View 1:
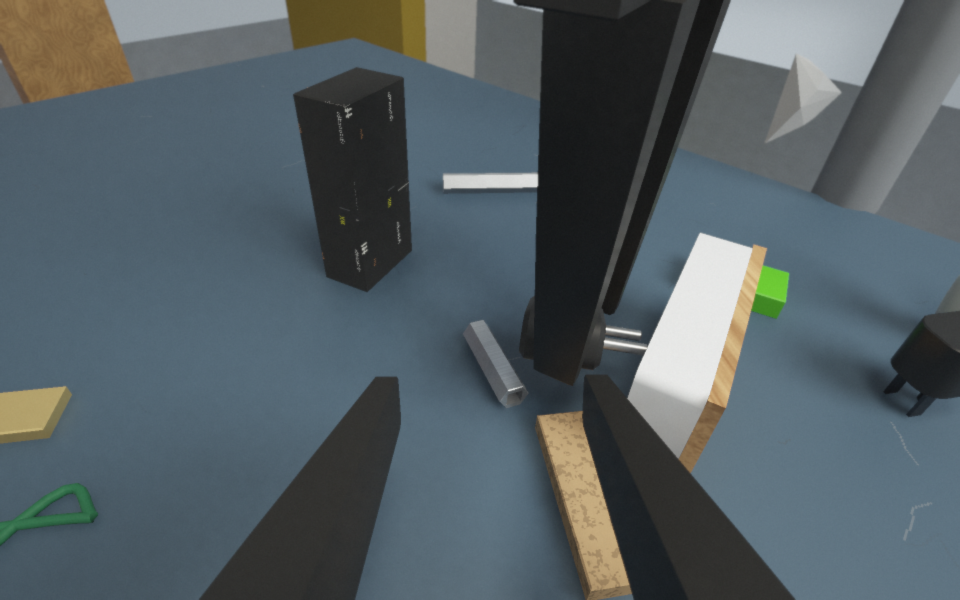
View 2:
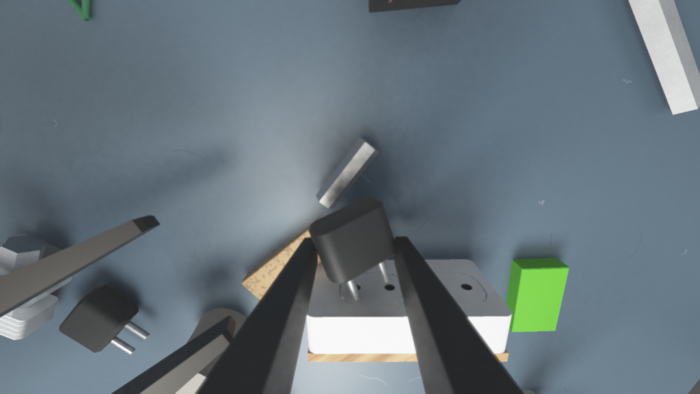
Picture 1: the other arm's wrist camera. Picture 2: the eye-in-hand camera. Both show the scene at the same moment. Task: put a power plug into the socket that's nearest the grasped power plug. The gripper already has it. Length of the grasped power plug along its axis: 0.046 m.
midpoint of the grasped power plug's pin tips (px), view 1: [643, 342]
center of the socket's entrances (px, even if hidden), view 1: [648, 356]
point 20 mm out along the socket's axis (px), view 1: [599, 337]
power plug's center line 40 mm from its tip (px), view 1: [539, 326]
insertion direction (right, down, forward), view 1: [0.87, 0.35, -0.35]
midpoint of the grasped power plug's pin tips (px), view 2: [372, 289]
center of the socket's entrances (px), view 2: [372, 287]
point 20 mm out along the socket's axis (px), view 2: [372, 255]
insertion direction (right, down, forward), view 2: [0.02, 0.95, 0.30]
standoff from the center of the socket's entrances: 3 mm
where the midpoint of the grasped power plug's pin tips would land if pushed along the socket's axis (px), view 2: [372, 294]
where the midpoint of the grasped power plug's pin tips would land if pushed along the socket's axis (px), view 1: [651, 345]

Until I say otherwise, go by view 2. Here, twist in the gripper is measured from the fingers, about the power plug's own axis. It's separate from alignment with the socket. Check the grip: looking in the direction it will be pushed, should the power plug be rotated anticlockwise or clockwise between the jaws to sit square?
It should be rotated clockwise between the jaws.

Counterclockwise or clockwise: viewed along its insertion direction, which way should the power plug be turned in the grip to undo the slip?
It should be turned clockwise in the grip.

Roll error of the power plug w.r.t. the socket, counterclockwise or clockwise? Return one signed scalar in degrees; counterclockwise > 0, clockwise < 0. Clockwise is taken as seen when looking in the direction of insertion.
27

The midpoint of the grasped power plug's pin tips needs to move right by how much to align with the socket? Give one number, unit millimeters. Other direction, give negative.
0

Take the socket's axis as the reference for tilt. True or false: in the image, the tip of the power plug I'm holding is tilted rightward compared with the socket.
True

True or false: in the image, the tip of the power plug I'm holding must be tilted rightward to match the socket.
False

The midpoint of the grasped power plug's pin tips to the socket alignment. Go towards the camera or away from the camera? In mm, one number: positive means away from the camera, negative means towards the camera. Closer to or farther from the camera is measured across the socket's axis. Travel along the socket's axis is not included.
6
